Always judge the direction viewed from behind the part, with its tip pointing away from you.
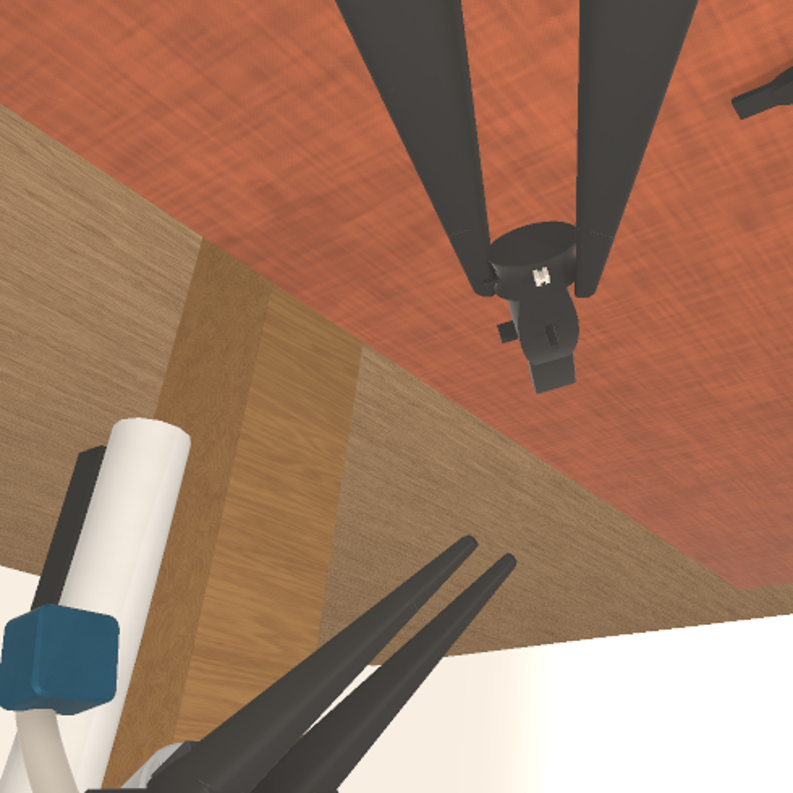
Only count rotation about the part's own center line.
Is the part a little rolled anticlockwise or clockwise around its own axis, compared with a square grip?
anticlockwise
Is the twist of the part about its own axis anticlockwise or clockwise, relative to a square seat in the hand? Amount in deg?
17.5° anticlockwise
